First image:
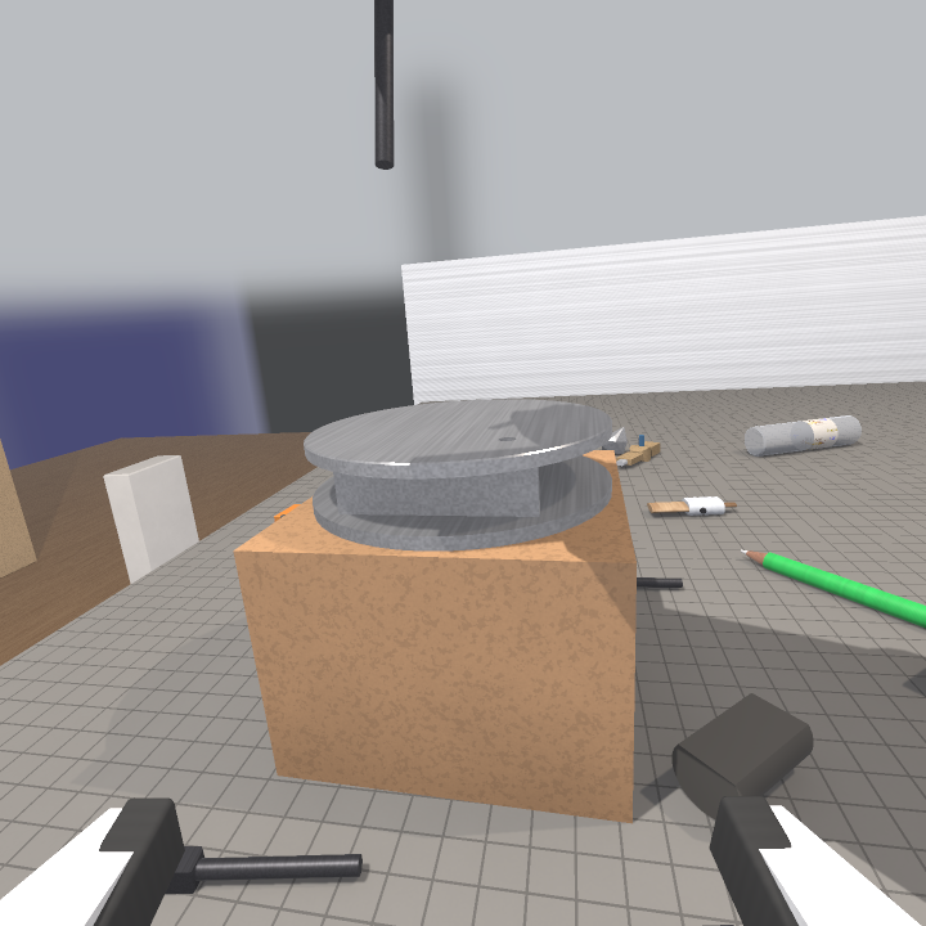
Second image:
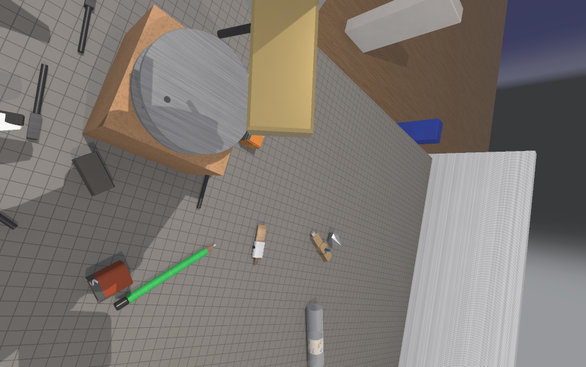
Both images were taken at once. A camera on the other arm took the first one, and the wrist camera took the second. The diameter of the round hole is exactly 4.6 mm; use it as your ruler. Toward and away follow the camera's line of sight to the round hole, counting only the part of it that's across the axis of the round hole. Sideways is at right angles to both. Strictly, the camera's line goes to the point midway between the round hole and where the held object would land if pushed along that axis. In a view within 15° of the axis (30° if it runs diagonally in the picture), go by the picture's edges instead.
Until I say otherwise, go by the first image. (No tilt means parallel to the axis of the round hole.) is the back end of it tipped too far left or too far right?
right
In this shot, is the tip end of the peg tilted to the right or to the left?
It's tilted to the left.
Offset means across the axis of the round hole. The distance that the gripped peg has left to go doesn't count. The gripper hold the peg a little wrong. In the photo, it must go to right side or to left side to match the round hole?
Right side
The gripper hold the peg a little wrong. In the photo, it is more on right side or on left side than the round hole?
Left side
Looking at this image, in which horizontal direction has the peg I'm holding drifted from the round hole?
To the left.
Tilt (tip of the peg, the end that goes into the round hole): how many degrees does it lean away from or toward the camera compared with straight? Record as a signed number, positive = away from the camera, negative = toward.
-12°
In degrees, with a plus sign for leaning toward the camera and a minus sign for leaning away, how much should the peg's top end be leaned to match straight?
+12°
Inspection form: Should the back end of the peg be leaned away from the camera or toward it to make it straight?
The back end should be leaned 12° toward the camera.
